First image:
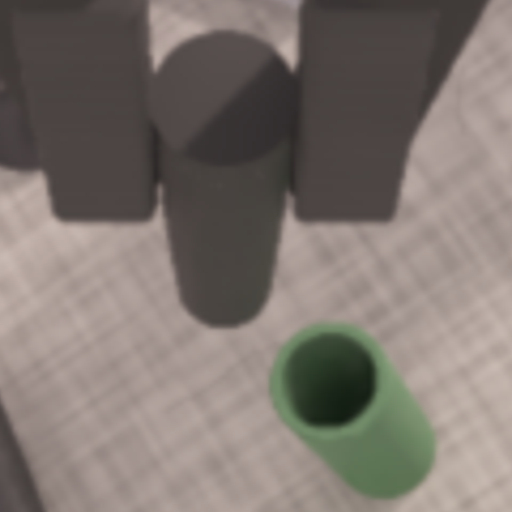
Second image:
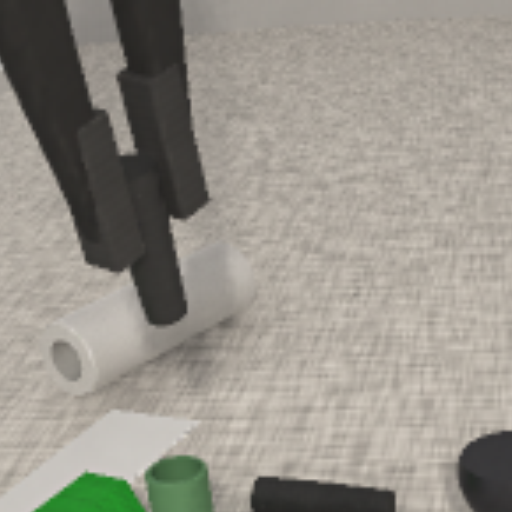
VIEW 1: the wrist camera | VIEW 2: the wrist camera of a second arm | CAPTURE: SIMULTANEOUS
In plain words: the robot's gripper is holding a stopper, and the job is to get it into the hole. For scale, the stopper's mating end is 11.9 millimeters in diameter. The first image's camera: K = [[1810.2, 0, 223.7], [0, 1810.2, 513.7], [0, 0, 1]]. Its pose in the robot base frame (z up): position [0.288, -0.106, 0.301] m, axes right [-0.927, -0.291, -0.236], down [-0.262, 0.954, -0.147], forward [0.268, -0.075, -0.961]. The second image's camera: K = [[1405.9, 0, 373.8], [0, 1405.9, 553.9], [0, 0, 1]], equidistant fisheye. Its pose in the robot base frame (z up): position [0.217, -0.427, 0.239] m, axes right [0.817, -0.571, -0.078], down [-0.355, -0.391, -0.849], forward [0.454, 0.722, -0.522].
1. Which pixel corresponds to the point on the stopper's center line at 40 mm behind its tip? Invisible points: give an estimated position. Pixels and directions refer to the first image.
(224, 100)

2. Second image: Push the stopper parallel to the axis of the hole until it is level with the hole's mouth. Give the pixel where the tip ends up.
(190, 464)

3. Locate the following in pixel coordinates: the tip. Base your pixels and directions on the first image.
(224, 284)

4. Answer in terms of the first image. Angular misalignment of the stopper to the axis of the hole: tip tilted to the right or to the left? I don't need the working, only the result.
Left

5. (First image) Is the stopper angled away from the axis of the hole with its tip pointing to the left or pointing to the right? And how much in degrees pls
Left, 14°

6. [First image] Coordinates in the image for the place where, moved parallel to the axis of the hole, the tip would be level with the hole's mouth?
(299, 370)

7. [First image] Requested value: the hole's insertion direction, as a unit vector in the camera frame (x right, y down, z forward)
[0.24, 0.15, 0.96]

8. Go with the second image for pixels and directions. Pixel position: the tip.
(167, 313)

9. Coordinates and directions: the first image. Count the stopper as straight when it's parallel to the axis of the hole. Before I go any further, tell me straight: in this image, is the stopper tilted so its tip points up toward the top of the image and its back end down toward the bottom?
No

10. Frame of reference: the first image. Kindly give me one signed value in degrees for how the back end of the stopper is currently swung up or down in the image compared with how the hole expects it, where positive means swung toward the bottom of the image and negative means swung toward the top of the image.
-7°

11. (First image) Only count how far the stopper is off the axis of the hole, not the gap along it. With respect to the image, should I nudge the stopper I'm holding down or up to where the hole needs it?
down

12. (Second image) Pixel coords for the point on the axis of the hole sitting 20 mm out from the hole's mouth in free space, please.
(163, 396)

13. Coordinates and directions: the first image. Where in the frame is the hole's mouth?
(329, 380)

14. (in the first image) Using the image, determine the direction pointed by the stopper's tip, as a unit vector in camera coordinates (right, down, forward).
[0.00, 0.26, 0.96]

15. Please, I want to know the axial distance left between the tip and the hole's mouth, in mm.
41 mm

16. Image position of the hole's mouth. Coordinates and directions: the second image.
(175, 469)

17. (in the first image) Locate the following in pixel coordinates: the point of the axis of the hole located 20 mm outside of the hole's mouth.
(297, 343)

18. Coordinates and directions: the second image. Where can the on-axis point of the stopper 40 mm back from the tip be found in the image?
(127, 169)

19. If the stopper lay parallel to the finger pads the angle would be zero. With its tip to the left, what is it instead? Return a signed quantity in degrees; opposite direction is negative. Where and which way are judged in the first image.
0
